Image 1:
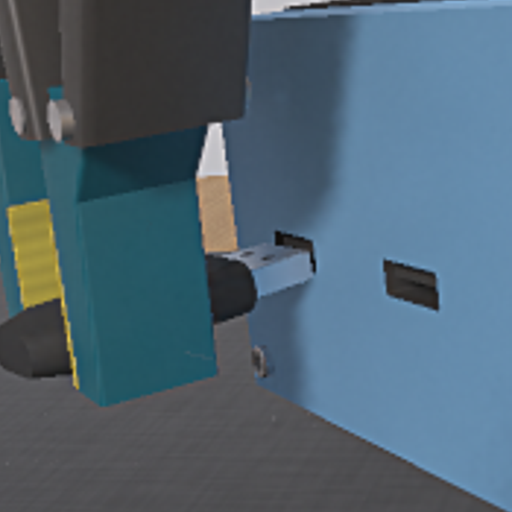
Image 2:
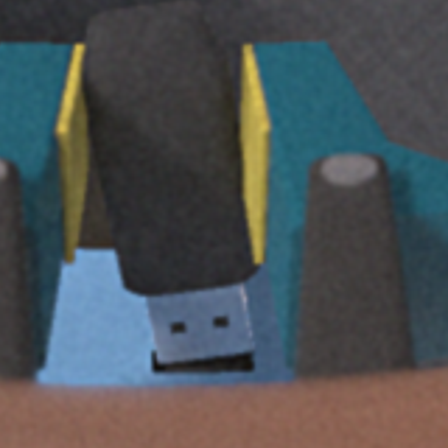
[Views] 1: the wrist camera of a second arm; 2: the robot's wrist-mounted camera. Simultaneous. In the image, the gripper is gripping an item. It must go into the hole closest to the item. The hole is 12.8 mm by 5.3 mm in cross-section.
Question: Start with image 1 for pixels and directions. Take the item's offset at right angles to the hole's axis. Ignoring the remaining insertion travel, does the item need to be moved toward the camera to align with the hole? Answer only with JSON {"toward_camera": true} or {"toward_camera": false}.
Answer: {"toward_camera": true}

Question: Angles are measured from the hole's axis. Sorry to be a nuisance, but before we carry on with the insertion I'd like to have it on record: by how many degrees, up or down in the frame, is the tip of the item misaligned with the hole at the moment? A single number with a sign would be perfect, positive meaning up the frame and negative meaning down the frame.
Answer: +4°

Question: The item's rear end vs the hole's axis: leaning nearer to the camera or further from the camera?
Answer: Nearer

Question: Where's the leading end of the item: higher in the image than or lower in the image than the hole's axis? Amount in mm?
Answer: Lower, 1.1 mm

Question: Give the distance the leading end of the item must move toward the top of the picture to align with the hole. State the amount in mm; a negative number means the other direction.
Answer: 1.1
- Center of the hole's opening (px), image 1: (294, 251)
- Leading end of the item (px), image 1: (288, 260)
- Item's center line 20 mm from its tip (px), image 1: (181, 296)
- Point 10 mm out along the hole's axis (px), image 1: (237, 265)
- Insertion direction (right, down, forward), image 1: [0.88, -0.20, 0.43]
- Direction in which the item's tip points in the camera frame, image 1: [0.79, -0.25, 0.55]
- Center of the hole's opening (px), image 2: (202, 360)
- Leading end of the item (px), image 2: (205, 348)
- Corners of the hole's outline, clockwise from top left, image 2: (151, 348), (252, 346), (255, 371), (151, 374)
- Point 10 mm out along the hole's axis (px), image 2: (203, 301)
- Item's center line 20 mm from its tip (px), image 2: (181, 222)
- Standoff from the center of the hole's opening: 1.1 mm
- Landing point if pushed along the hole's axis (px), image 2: (205, 354)
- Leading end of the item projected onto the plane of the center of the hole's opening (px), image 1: (294, 258)
